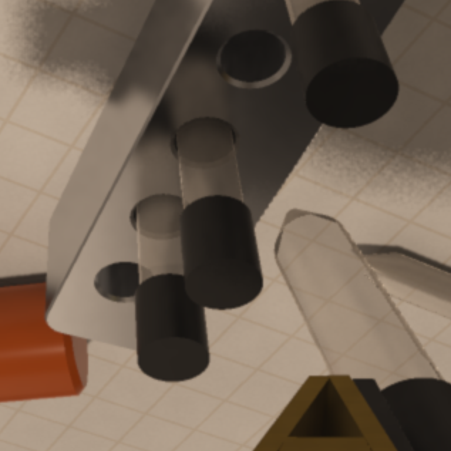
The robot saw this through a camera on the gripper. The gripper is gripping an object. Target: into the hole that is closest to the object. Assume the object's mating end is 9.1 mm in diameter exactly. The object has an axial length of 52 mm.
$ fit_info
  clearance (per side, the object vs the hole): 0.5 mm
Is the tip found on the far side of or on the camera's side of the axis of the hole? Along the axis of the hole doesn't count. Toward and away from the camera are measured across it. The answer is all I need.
Camera's side
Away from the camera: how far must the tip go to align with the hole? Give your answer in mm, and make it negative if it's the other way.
+0.6
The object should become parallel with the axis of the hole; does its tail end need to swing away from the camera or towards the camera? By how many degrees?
Away, 17 degrees
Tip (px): x=294, y=216
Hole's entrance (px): x=253, y=59
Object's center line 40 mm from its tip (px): x=413, y=428
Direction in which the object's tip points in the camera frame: [-0.03, -0.30, 0.95]
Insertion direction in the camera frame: [0.03, -0.59, 0.80]
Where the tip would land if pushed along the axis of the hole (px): x=258, y=55
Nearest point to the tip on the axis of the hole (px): x=288, y=221
